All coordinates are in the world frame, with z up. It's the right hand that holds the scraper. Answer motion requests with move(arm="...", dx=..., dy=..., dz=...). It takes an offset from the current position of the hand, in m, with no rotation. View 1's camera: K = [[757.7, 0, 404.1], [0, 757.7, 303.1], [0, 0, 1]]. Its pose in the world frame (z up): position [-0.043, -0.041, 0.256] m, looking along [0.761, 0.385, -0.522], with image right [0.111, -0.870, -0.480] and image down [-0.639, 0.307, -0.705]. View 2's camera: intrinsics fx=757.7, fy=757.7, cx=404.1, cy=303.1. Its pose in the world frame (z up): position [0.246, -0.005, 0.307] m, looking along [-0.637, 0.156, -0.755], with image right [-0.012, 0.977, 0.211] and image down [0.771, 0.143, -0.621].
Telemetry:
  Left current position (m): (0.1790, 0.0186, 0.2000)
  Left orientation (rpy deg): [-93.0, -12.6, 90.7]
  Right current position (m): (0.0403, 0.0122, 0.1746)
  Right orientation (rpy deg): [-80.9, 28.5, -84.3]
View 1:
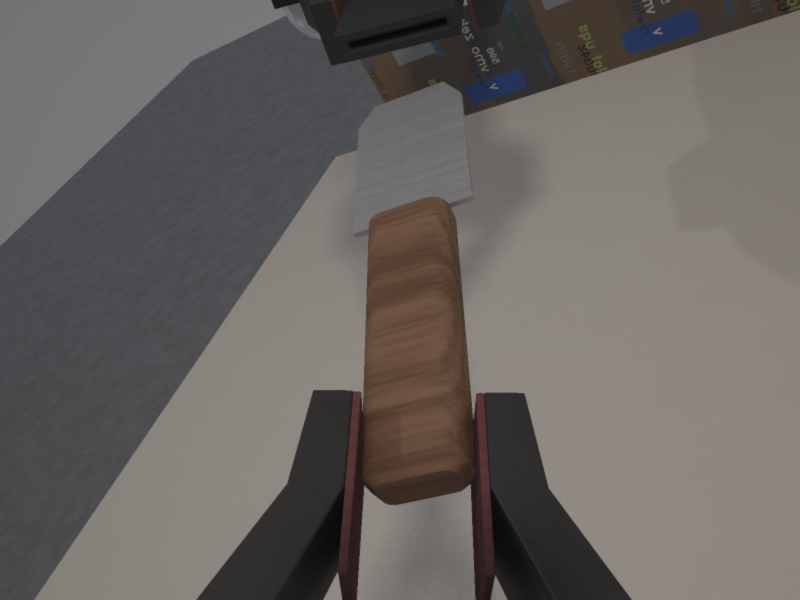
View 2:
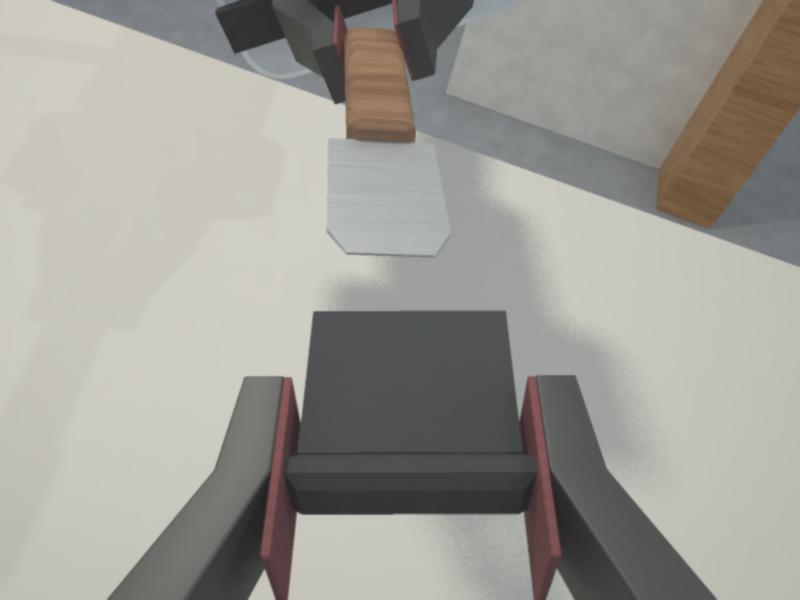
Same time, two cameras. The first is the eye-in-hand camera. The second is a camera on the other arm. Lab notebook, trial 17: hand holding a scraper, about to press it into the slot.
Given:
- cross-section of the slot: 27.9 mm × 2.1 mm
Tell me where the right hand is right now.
(0.0403, 0.0122, 0.1746)
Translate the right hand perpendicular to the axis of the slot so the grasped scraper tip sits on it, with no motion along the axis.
move(arm="right", dx=-0.0004, dy=0.0023, dz=0.0069)
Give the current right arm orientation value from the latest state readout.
[-80.9, 28.5, -84.3]
